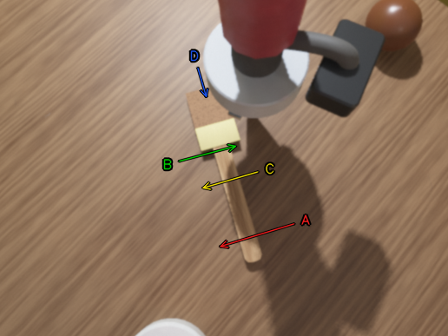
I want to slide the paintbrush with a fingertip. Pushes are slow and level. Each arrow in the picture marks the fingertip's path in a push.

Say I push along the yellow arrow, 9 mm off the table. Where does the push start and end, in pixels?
From (257, 171) to (203, 187)

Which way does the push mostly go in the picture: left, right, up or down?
left

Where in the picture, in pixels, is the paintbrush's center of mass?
(222, 152)

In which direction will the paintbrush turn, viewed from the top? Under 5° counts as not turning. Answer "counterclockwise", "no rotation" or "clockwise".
clockwise
